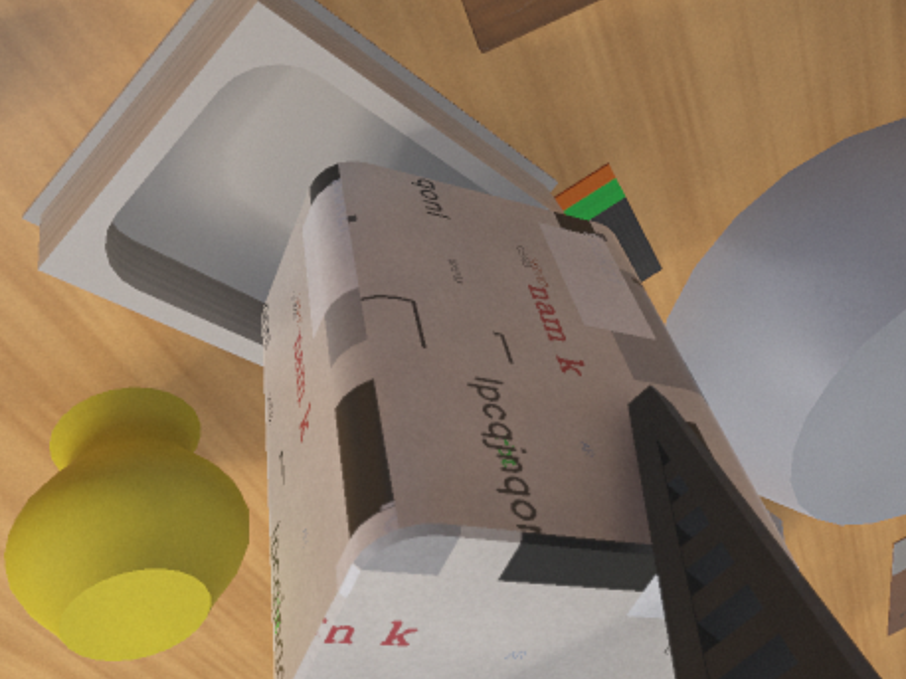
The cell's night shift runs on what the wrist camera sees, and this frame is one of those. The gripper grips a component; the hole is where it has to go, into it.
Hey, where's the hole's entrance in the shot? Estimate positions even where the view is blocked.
[334, 246]
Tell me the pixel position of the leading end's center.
[444, 281]
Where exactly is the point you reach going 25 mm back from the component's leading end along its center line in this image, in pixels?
[471, 377]
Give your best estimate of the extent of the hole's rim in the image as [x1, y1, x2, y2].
[75, 37, 548, 400]
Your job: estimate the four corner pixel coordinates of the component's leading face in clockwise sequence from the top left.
[325, 154], [623, 231], [538, 381], [257, 332]
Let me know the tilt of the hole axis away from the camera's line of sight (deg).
37
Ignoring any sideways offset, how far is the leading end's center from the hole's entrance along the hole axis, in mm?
4 mm
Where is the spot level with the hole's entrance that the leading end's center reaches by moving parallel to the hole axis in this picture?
[438, 268]
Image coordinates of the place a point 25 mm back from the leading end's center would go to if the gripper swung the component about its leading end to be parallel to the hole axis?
[490, 375]
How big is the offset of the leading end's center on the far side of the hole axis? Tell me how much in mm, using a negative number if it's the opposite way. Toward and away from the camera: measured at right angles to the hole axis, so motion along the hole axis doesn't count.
14
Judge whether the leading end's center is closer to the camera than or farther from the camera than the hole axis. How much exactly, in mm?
14 mm farther
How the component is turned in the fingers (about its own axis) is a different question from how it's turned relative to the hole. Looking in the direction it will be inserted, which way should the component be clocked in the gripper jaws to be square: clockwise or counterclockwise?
Clockwise
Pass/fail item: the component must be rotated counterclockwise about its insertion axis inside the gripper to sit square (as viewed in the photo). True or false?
False
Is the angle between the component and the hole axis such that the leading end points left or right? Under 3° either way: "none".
Right
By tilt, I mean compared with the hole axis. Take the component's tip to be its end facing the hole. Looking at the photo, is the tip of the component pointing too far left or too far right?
It's pointing too far right.
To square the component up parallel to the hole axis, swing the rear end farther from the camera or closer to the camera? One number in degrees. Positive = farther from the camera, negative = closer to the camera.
3
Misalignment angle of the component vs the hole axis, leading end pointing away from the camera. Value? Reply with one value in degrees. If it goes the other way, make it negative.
3
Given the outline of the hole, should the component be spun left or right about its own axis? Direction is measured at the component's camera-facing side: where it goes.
Right
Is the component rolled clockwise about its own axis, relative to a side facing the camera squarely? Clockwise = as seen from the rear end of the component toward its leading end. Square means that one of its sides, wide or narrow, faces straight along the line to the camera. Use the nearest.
Yes
